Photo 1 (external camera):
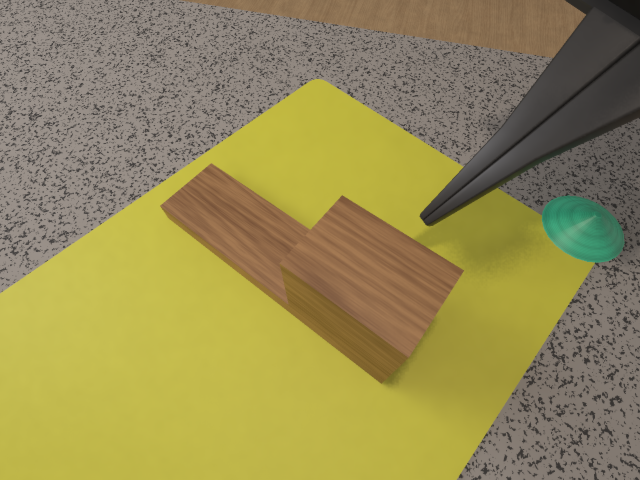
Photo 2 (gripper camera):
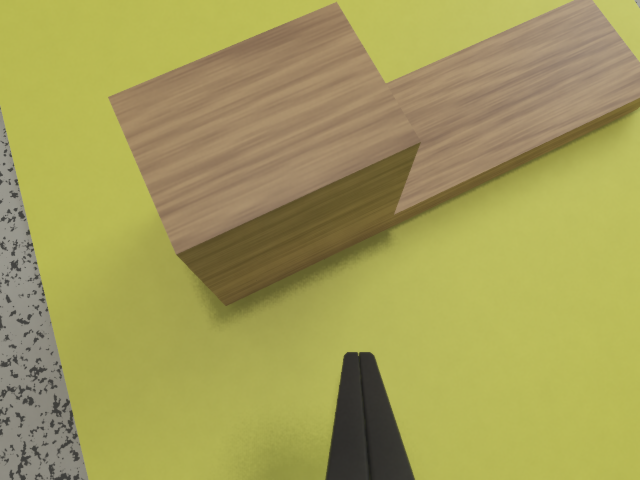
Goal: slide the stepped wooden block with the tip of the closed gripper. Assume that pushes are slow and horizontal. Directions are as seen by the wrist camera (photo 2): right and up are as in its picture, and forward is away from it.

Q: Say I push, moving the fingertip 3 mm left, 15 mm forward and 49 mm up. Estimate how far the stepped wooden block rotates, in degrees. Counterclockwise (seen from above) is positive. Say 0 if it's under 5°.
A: 0

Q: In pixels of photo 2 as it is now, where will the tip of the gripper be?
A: (344, 188)

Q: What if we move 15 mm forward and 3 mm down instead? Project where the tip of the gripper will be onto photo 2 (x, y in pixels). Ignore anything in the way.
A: (353, 358)

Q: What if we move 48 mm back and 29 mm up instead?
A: (375, 260)

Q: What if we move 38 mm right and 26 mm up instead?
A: (493, 265)

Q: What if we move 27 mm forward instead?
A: (352, 341)
